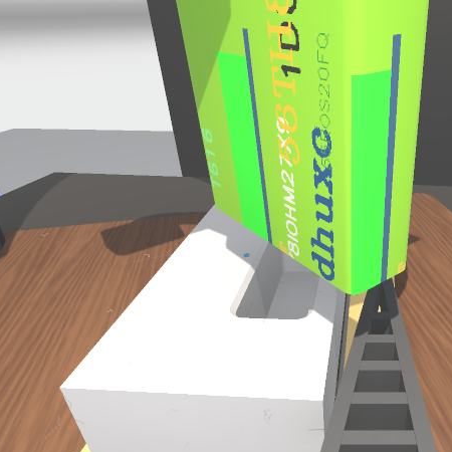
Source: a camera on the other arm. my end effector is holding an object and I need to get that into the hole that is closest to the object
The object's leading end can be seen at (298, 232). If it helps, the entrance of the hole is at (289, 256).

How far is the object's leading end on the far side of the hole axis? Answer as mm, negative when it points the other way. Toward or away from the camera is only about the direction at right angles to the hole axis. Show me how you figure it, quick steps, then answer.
Lower end at (298, 232), hole at (289, 256)
Gap along the axis ≈ 15.3 mm
Pushed straight in, it lands at (301, 282)
Its miss has a component of 26.7 px nearer to the camera
Scale that way ≈ 1.64 px/mm
Offset = 26.7 / 1.64 = 16.3 mm
=> -16.3
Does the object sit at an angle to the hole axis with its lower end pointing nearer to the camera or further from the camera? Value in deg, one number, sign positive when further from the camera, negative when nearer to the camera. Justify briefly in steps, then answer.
If it were straight, the object would be seen about 66° from end-on
It's seen about 62° from end-on
Its tail end leans 66 - 62 = 4° nearer to the camera, so its lower end points further from the camera
=> +4
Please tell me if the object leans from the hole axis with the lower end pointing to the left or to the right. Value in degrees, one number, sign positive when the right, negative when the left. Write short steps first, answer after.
Lower end at (298, 232)
30 mm back along its center line: (289, 112)
If it were straight, that would be at (290, 110)
The difference has a component of 1.5 px to the left
At about 4.48 px/mm, that's 1.5 / 4.48 = 0.3 mm
Its tail end leans asin(0.3 / 30) = 1° that way, so its lower end points to the right
=> +1
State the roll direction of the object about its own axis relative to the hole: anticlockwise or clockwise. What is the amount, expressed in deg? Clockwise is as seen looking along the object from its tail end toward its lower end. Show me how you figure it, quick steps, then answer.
Across its lower end, its midline runs from (270, 243) to (324, 222)
Matched to the hole, that would run from (265, 232) to (331, 233)
So it's rolled about 44° anticlockwise
=> 44 degrees anticlockwise
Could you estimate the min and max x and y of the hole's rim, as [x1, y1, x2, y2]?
[231, 216, 328, 316]
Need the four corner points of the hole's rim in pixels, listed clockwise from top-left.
(278, 216), (328, 217), (305, 316), (231, 314)
